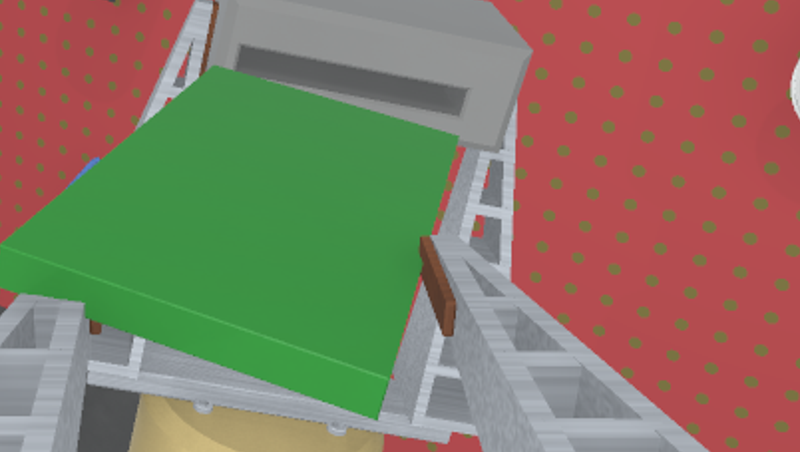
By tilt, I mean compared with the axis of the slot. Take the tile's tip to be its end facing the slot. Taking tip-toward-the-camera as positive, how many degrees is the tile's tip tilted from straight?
-10.5 degrees
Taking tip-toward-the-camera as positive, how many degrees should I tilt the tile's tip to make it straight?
10.5 degrees
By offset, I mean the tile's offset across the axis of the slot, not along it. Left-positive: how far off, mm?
6.1 mm
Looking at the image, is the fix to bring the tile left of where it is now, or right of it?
The fix is to bring it right.
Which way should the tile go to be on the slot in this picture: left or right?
right
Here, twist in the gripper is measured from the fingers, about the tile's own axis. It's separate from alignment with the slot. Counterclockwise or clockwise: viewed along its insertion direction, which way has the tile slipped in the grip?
It has slipped clockwise in the grip.
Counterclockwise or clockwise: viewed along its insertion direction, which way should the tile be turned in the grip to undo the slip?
It should be turned counterclockwise in the grip.
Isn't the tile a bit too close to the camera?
Yes
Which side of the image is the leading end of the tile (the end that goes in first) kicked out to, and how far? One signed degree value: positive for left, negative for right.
-15.0°
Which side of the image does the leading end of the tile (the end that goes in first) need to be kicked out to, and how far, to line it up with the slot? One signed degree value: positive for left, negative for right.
15.0°
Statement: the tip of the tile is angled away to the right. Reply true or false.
true
